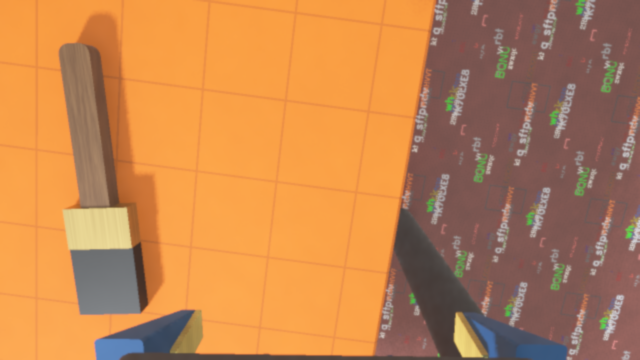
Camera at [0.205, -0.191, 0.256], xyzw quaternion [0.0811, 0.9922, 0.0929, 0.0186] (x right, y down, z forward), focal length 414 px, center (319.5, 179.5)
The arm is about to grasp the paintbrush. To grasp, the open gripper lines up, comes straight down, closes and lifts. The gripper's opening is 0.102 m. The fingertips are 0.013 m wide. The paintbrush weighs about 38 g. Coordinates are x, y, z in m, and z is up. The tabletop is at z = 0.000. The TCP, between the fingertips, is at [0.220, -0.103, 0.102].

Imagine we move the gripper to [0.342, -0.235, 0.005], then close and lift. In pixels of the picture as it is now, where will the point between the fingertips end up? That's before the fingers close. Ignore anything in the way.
[88, 65]

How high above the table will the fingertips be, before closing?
0.005 m

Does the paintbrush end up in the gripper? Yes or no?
Yes
